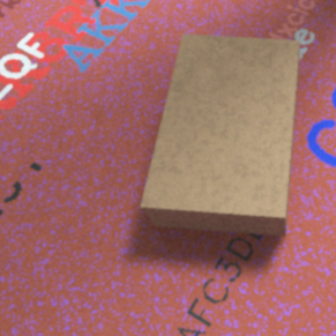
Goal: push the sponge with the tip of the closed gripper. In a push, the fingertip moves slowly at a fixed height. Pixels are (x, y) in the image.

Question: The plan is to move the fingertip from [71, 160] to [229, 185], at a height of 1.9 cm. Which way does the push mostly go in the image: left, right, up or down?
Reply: right

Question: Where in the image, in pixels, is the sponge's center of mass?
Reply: [231, 128]

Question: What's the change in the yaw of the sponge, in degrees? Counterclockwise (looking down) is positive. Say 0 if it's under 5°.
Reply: 38
